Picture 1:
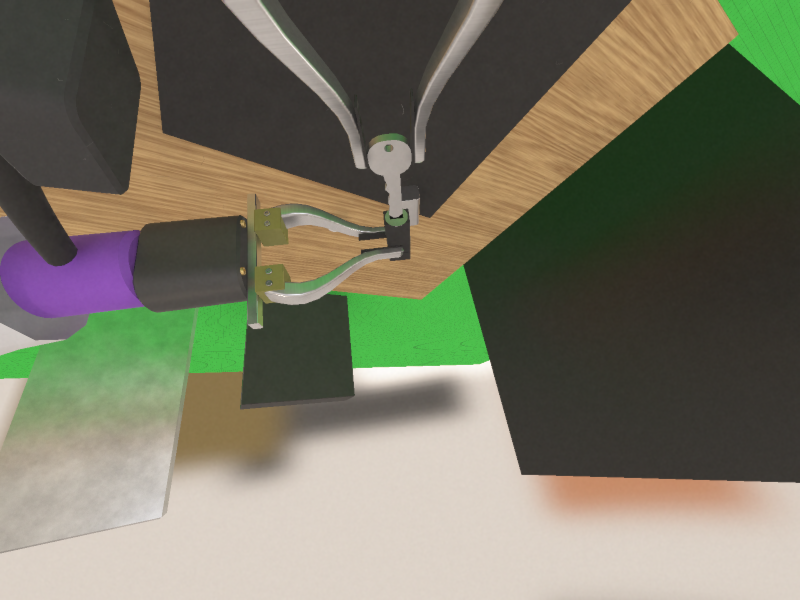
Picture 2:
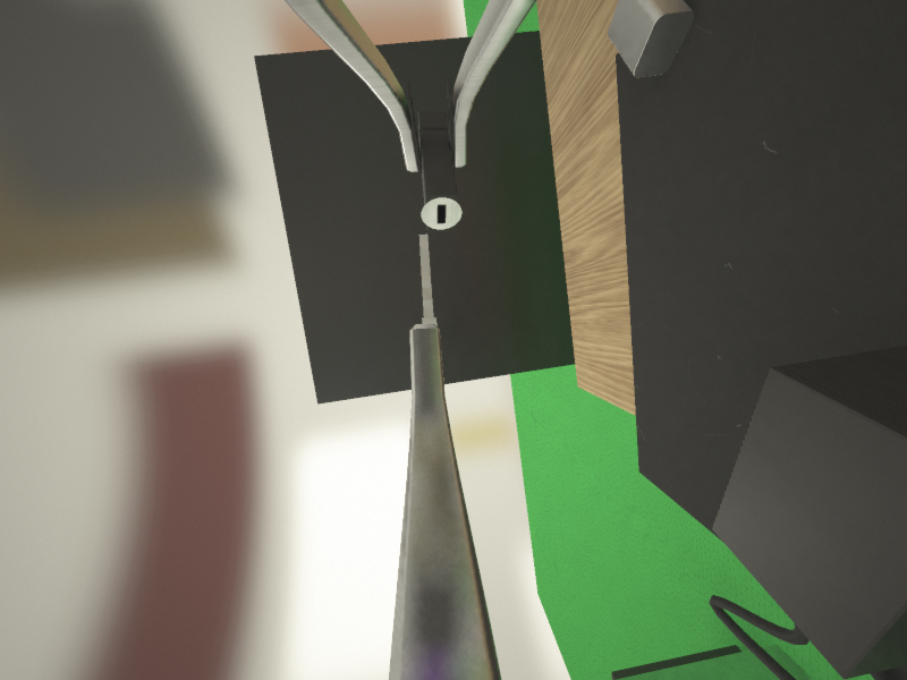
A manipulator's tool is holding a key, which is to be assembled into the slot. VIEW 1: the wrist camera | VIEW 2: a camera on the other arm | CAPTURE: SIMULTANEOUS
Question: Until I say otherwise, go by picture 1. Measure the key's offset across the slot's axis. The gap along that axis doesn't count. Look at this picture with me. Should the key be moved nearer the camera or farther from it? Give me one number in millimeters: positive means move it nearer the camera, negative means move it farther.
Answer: -6.9 mm
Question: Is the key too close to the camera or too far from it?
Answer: Too close
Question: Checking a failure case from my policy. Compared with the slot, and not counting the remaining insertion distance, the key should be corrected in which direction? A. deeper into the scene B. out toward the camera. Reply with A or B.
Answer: A
